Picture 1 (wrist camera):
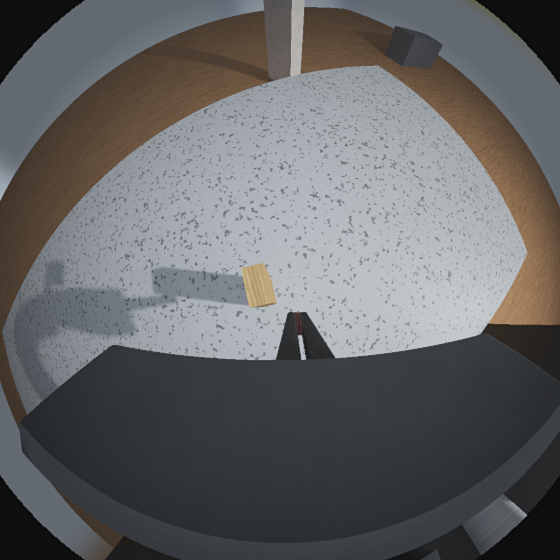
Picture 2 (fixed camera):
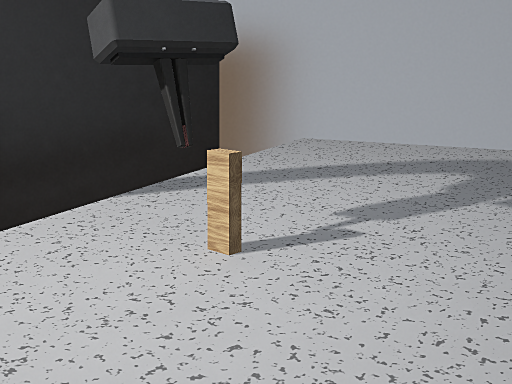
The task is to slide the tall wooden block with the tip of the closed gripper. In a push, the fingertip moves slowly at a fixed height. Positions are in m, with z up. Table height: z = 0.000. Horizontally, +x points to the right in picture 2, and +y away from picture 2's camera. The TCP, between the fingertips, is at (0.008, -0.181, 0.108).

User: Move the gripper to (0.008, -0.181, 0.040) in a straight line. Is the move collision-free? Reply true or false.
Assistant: true
